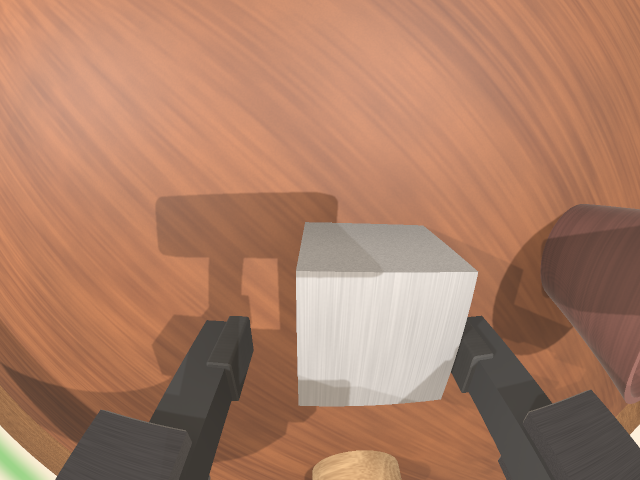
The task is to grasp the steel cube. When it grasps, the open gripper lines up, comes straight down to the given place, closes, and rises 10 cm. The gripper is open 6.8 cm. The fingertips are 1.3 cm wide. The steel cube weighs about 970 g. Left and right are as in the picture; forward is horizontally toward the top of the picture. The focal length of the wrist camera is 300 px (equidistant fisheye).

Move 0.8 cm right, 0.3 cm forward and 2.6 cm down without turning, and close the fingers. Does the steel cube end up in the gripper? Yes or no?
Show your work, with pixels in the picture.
Open fingertips: (281, 294) and (436, 291)
Their height above the table: 0.7 cm
Way in: clear.
The fingers overlap it by 4.3 cm from their tips.
Width at the pads: 5.0 cm
Once gripped, the pads press on it head-on.
Weight: about 970 g
Center of mass: (370, 307), 0.4 cm horizontally from the middle of where it's gripped
The pads can hold that.
Answer: Yes

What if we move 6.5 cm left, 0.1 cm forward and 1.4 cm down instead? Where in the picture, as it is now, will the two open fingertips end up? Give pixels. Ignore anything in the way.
(122, 302) and (265, 312)

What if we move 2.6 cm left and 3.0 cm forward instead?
(169, 255) and (377, 256)

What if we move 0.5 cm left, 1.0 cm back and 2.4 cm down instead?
(253, 321) and (407, 320)
